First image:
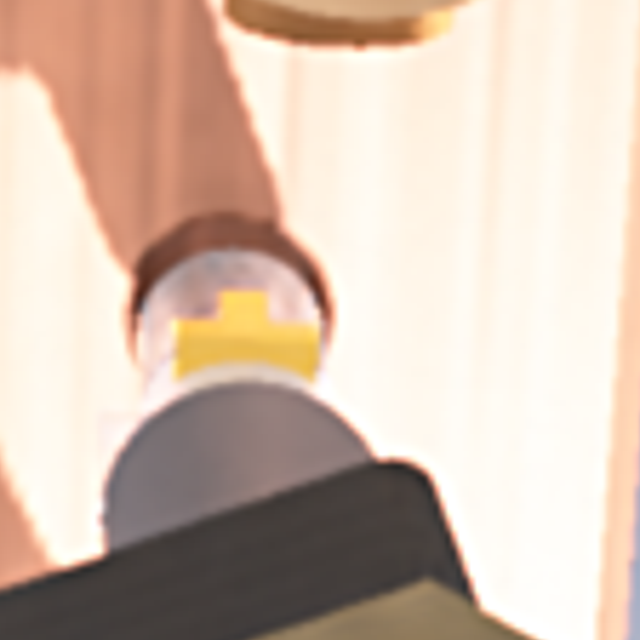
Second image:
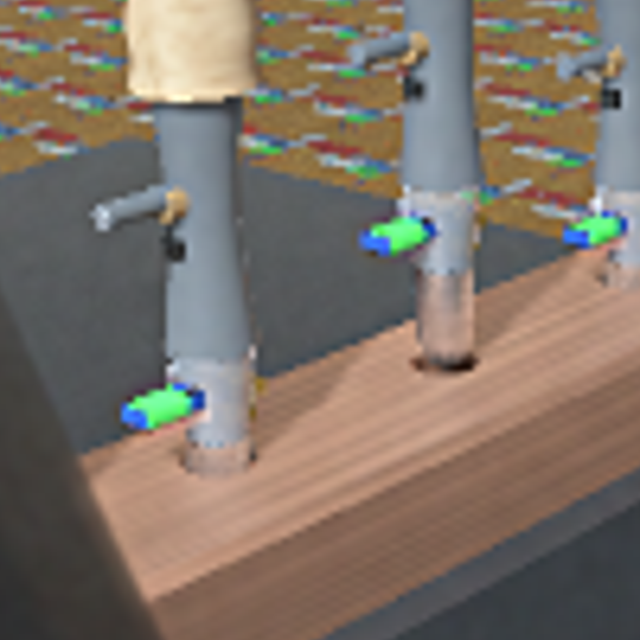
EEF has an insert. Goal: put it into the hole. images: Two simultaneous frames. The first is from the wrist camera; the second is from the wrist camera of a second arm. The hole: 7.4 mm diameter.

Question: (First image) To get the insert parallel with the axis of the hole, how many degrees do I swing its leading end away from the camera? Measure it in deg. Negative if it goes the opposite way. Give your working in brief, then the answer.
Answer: Leading end at (228, 313)
10 mm back along its center line: (236, 402)
If it were straight, that would be at (235, 402)
The difference has a component of 0.8 px closer to the camera
At about 26.76 px/mm, that's 0.8 / 26.76 = 0.0 mm
Its back end leans asin(0.0 / 10) = 0° that way
So: 0

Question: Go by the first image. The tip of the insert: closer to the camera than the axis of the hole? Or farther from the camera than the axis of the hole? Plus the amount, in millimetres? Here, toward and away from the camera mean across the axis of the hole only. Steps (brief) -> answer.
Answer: The first image: leading end at (228, 313), hole at (228, 315)
The second image: leading end at (445, 360), hole at (445, 361)
Let g be the gap along the axis, d the offset away from the first image's camera, and s the offset to the right in the first image
s ≈ 0.0 mm
In the first image it looks -0.1 mm out along the axis: 0.32 g + 0.95 d = -0.1
In the second image it looks 0.2 mm out along the axis: 0.93 g - 0.3 d - 0.22 s = 0.2
Solving: g = 0.2 mm, d = -0.2 mm
So: closer, 0.2 mm
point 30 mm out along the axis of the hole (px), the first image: (252, 621)
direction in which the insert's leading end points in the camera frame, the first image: [-0.04, -0.35, 0.93]
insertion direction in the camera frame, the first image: [-0.04, -0.36, 0.93]
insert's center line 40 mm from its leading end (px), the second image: (438, 17)
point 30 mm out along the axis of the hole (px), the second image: (438, 108)
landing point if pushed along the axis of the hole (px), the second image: (445, 361)
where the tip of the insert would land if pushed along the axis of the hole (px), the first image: (228, 312)

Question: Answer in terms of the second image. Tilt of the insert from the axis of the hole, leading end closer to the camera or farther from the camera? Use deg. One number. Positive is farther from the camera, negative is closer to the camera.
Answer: 0
